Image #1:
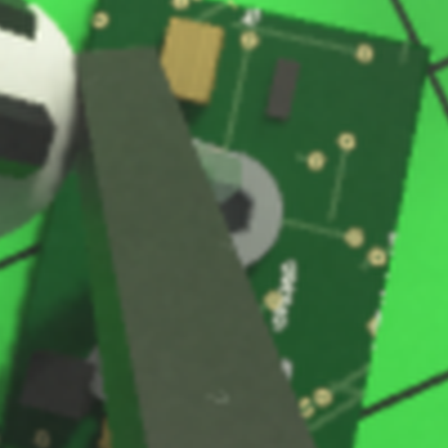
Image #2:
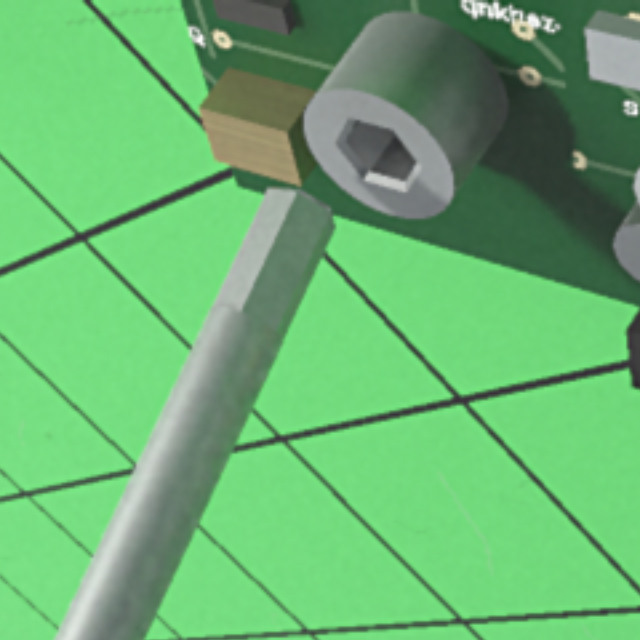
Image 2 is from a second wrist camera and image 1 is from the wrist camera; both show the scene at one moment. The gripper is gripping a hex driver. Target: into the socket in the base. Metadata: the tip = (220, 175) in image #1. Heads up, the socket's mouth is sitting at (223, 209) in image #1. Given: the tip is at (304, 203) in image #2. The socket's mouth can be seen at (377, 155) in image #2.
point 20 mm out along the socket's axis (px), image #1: (214, 205)
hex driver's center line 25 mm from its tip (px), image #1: (132, 154)
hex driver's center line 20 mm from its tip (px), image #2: (189, 449)
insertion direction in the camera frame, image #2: [0.54, -0.78, 0.33]
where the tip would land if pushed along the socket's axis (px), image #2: (340, 153)
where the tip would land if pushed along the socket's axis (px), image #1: (222, 177)

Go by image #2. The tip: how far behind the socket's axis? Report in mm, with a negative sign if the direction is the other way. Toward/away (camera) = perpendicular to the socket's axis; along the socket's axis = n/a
3

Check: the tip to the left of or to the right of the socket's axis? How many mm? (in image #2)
2 mm left

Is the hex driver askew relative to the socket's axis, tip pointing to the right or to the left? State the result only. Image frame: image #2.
left

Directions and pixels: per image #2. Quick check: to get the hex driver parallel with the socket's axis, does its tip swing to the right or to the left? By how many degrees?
10° right

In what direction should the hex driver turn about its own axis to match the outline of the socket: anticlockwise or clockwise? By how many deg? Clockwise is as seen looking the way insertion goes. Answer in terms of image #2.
17° clockwise

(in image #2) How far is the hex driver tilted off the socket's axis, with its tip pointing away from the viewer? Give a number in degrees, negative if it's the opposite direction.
-13

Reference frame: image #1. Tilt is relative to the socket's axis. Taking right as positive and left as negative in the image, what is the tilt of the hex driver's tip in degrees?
17°

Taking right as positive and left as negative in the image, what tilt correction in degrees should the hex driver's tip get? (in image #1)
-17°

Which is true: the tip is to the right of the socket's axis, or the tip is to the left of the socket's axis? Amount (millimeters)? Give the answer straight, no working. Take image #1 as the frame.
0 mm

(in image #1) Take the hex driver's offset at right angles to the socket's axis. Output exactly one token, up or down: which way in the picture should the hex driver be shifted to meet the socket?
down

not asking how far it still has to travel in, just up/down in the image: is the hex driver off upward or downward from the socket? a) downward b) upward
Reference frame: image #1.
b
